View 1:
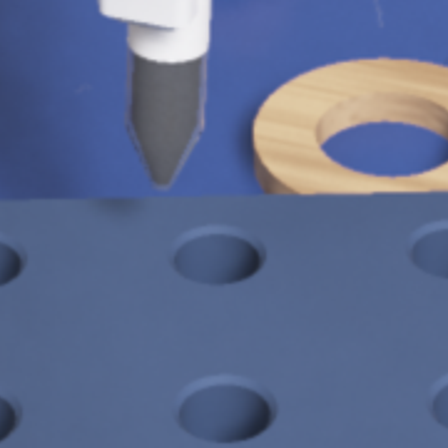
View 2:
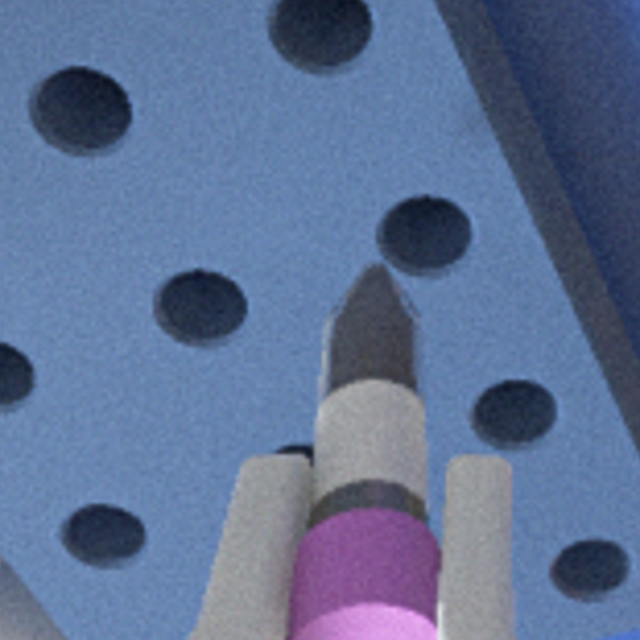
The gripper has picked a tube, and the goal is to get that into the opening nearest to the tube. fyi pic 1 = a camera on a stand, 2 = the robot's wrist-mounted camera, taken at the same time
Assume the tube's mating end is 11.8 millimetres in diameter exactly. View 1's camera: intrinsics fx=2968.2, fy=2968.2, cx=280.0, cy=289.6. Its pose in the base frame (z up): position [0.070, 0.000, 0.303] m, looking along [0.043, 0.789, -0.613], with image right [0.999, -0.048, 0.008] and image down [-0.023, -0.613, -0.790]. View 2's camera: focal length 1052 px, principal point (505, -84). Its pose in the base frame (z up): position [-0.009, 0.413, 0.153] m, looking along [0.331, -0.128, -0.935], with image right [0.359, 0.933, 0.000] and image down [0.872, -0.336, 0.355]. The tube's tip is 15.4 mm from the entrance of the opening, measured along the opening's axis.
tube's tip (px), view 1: (161, 185)
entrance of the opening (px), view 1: (217, 254)
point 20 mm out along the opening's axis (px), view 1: (216, 148)
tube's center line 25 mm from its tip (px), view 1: (168, 39)
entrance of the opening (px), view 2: (427, 236)
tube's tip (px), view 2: (375, 268)
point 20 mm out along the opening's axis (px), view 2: (416, 335)
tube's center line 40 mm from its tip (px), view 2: (368, 552)
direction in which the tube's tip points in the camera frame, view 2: [-0.10, -0.38, 0.92]
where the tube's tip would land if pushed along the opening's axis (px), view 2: (387, 197)
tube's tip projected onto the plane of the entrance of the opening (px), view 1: (162, 266)
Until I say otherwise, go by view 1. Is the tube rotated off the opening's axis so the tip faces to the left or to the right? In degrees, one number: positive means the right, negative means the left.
-3
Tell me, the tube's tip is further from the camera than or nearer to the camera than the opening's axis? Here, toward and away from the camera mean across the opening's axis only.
nearer
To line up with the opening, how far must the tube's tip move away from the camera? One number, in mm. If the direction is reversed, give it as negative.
2.9
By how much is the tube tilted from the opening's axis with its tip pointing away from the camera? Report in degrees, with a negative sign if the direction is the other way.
-5
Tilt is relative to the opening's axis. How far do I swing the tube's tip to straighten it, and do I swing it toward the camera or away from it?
5°, away from the camera
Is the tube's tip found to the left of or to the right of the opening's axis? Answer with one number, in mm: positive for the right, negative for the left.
-8.4
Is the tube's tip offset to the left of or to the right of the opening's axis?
left
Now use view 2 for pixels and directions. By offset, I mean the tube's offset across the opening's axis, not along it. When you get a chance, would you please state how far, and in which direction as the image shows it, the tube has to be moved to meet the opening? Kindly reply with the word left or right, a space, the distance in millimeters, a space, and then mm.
right 6.6 mm
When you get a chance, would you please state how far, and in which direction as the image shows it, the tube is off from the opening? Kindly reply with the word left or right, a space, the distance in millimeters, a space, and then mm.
left 6.6 mm
